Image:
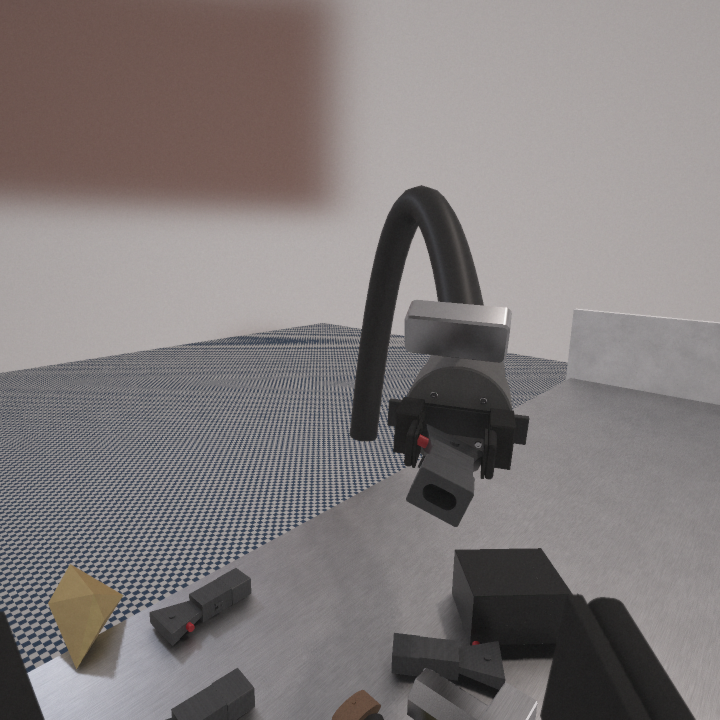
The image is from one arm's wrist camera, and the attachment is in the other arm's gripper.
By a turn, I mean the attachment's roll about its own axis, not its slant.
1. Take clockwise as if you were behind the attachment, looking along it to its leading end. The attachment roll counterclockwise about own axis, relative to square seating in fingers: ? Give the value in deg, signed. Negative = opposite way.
19
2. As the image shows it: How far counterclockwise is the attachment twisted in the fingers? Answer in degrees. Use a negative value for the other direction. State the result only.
-19
